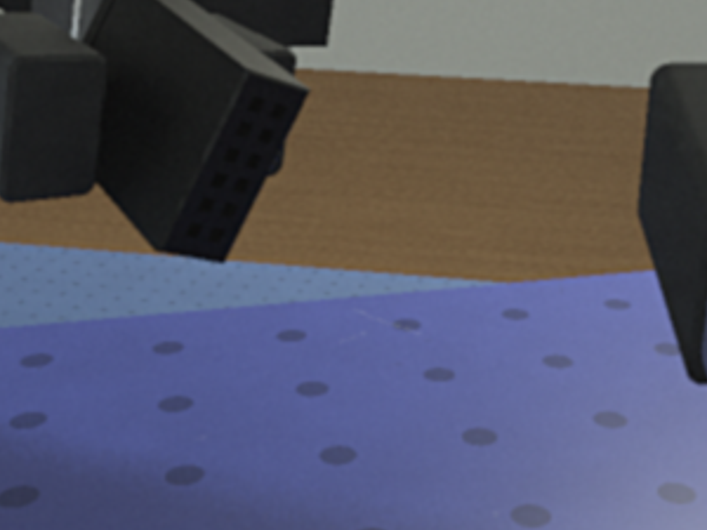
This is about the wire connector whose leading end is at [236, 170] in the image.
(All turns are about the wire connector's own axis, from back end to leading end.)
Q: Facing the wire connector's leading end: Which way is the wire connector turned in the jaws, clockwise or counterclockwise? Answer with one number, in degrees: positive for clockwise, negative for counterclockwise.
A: 18
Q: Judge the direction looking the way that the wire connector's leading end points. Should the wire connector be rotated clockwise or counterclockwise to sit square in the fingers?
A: clockwise
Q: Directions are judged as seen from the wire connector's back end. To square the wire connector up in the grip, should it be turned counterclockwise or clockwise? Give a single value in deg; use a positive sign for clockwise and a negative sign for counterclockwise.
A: 18
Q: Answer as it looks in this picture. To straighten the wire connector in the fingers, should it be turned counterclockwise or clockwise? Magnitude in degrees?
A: 18° counterclockwise
